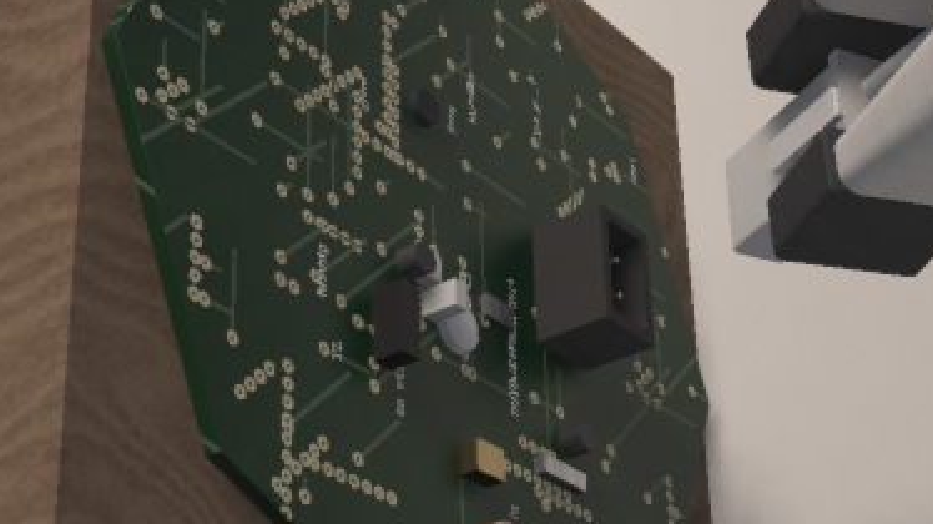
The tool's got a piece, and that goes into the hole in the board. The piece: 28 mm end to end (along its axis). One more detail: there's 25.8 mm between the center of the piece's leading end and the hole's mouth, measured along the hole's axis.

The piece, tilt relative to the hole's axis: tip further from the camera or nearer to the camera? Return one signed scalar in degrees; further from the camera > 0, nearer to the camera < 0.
23
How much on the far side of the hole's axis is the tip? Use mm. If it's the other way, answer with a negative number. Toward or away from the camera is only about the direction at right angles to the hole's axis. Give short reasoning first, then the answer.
Tip at (753, 212), hole at (627, 274)
Gap along the axis ≈ 25.8 mm
Pushed straight in, it lands at (600, 270)
Its miss has a component of 23.7 px nearer to the camera
Scale that way ≈ 3.19 px/mm
Offset = 23.7 / 3.19 = 7.4 mm
Final answer: -7.4
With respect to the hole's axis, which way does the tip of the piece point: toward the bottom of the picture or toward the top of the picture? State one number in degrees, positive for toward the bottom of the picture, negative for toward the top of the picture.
14
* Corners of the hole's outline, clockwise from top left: (607, 217), (640, 241), (647, 331), (613, 309)
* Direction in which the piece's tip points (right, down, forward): [-0.50, 0.42, 0.76]
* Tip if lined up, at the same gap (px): (777, 217)
